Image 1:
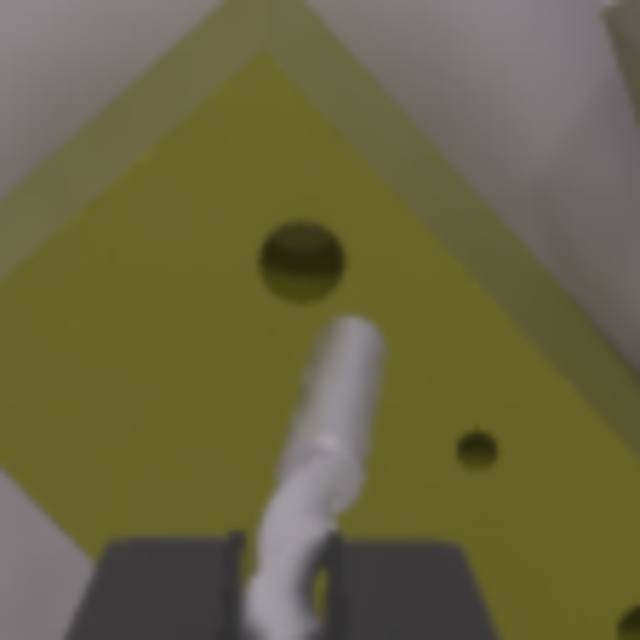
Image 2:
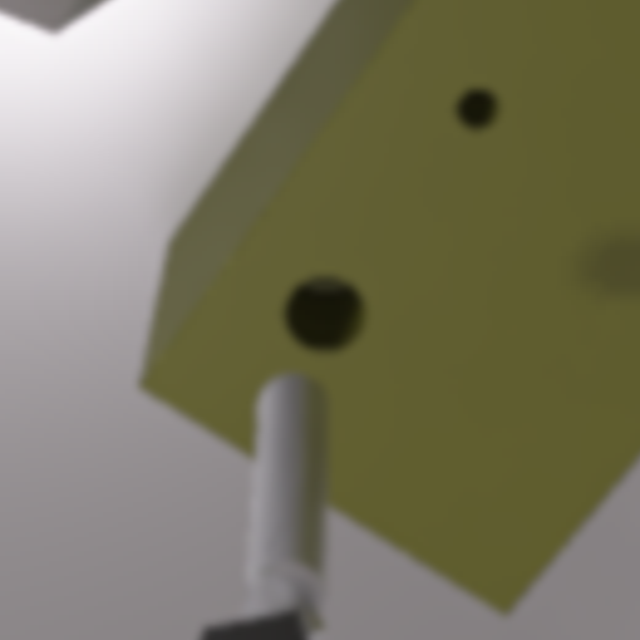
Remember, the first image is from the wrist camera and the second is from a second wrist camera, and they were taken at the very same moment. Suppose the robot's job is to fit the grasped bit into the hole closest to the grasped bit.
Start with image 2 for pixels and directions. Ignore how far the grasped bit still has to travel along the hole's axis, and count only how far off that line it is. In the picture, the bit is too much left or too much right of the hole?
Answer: Too much left
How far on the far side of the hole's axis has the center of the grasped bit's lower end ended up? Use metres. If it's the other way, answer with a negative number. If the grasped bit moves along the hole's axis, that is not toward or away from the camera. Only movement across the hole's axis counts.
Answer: -0.0029
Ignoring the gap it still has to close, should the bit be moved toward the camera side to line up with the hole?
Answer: No
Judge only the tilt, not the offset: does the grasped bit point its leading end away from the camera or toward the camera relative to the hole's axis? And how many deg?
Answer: toward, 5.4 deg
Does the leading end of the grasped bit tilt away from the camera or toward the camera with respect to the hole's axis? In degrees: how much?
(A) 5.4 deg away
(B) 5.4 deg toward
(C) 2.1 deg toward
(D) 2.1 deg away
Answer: B
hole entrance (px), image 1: [302, 262]
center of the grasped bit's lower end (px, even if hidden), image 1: [349, 350]
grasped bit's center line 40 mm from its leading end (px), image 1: [296, 573]
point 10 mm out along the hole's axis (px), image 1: [302, 302]
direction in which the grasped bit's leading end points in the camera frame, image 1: [0.07, -0.26, 0.96]
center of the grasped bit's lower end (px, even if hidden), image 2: [295, 401]
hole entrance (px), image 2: [325, 314]
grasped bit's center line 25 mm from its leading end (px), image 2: [285, 598]
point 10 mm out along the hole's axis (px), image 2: [323, 362]
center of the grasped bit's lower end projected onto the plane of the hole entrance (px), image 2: [301, 280]
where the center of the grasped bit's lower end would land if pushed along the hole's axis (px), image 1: [344, 248]
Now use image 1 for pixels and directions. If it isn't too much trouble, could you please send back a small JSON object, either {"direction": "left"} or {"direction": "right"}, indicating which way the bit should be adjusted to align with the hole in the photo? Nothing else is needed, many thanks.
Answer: {"direction": "left"}
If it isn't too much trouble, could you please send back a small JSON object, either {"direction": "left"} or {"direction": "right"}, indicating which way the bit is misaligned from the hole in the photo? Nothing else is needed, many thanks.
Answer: {"direction": "right"}
